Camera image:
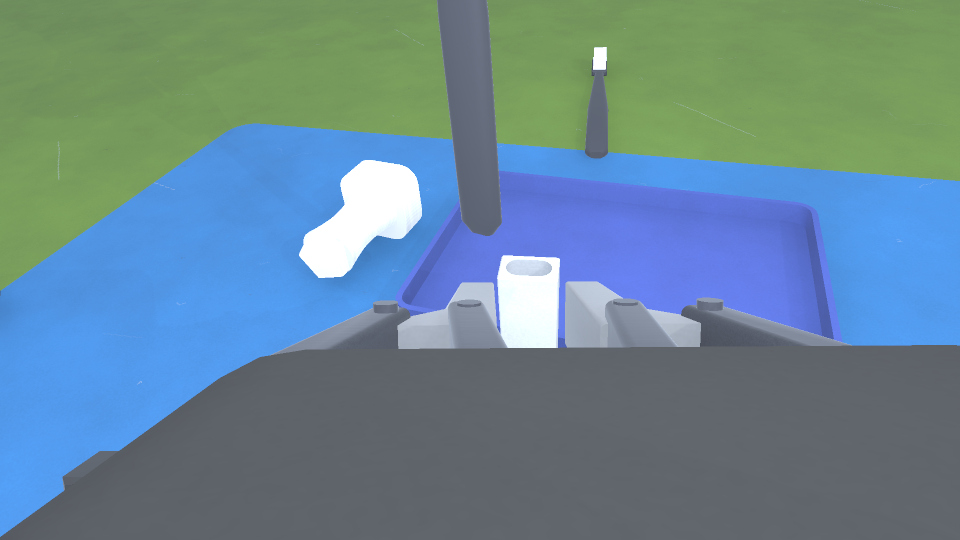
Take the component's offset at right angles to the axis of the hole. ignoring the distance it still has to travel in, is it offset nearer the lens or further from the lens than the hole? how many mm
further from the lens, 3.9 mm
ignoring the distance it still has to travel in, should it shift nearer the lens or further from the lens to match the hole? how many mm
nearer the lens, 3.9 mm
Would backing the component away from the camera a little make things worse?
Yes
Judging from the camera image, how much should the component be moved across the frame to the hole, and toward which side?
13.6 mm toward the right
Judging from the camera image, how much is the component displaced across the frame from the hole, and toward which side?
13.6 mm toward the left
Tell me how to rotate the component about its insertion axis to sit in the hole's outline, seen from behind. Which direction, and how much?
Counterclockwise, 20 degrees
